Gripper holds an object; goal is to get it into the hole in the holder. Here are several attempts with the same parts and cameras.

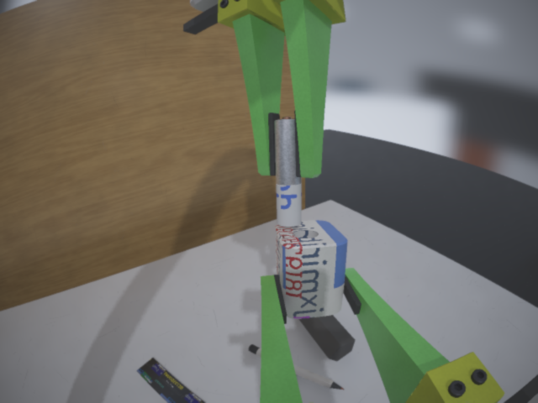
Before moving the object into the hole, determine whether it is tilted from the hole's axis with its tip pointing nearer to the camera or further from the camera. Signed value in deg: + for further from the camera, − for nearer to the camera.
0
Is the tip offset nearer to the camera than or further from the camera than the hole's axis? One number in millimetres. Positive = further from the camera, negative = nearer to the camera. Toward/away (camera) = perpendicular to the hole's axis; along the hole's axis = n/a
4.6
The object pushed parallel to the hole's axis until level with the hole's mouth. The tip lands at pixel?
[289, 230]
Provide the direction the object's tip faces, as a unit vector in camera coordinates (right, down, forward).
[0.03, 0.97, 0.24]

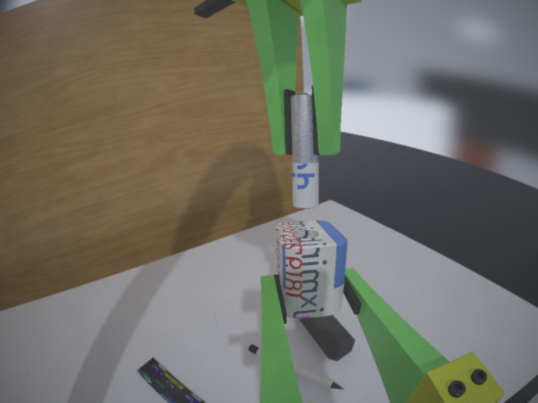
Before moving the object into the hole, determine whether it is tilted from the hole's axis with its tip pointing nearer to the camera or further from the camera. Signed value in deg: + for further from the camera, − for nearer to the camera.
0
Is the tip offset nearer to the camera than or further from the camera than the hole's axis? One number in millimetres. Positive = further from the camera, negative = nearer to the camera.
0.0
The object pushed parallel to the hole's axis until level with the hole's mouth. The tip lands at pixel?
[305, 234]
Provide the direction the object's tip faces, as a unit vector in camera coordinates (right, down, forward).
[0.03, 0.97, 0.24]

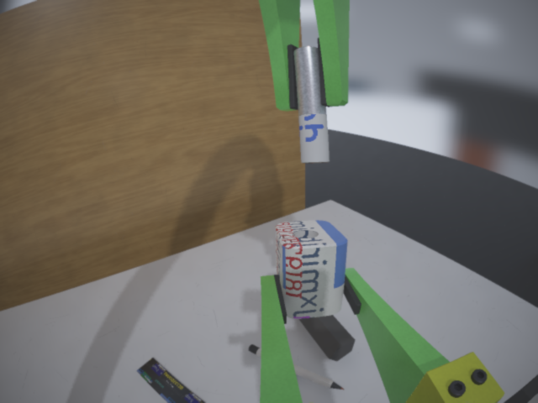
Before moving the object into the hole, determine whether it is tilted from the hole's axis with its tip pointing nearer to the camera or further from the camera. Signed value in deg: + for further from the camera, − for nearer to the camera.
-1
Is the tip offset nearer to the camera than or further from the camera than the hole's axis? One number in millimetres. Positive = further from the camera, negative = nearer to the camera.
-5.4
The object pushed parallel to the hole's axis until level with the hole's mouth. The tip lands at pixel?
[314, 238]
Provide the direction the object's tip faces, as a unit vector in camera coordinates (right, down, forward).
[0.06, 0.98, 0.21]

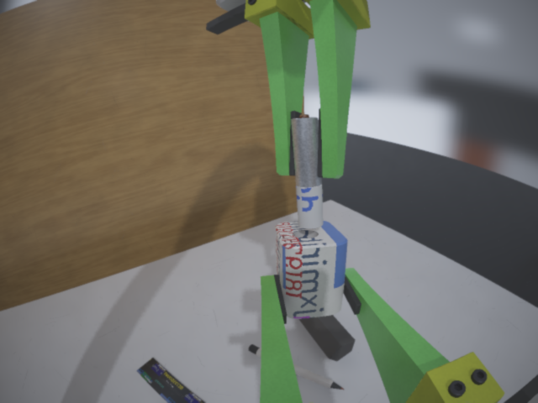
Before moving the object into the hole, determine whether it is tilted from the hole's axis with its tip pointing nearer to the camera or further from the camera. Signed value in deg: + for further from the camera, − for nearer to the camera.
5
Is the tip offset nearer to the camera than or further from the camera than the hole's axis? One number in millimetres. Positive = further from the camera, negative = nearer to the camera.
2.2
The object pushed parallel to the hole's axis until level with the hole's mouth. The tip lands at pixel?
[310, 232]
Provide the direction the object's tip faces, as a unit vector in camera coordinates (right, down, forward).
[0.09, 0.95, 0.31]

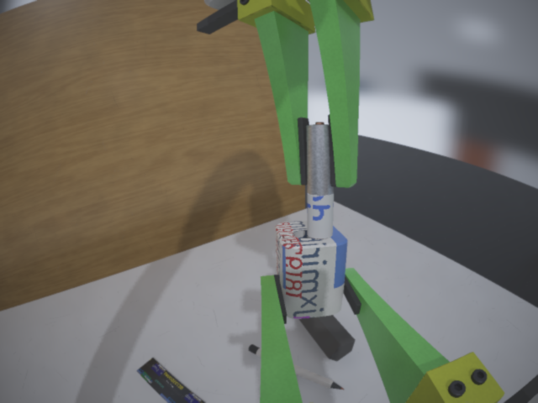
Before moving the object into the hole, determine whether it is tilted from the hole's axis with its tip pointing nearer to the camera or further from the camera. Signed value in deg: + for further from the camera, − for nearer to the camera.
0
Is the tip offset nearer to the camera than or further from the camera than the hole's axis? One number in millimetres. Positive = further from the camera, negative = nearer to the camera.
-1.7
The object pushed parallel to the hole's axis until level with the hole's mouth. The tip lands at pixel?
[319, 235]
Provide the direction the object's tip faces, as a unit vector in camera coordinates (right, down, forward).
[0.03, 0.97, 0.24]

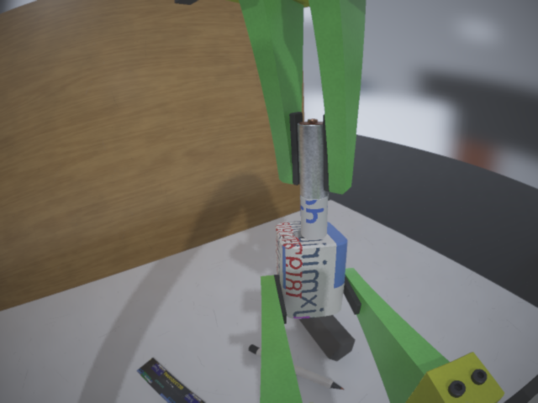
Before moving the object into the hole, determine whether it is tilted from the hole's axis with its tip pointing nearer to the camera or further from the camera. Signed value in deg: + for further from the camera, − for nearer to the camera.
13
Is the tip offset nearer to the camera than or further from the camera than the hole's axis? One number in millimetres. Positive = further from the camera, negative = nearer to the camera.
-3.0
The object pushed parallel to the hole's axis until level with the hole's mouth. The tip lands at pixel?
[313, 236]
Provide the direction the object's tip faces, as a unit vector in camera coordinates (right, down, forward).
[0.07, 0.89, 0.44]

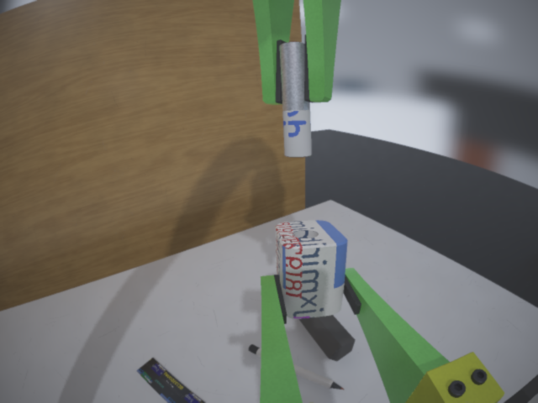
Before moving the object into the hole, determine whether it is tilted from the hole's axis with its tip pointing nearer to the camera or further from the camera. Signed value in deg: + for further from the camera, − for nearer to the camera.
6
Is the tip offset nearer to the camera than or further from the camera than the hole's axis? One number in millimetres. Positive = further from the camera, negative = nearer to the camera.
-1.1
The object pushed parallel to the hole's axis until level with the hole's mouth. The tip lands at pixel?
[298, 234]
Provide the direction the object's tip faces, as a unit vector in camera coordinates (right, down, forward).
[0.05, 0.94, 0.33]

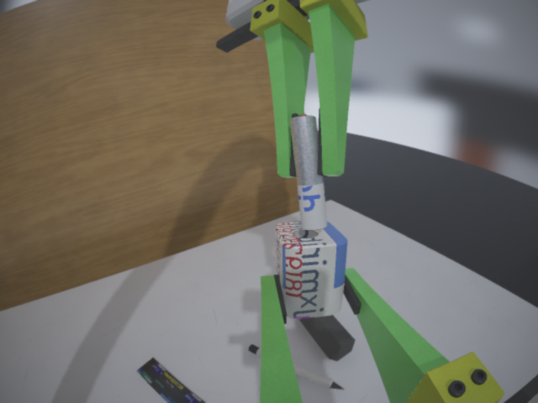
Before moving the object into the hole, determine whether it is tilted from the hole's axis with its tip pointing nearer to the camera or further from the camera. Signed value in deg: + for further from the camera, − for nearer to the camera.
-3
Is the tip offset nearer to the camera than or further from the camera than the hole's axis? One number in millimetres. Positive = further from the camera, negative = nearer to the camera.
-1.9
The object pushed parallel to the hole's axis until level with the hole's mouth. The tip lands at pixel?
[314, 235]
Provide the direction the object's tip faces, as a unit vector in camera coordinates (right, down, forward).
[0.12, 0.98, 0.17]
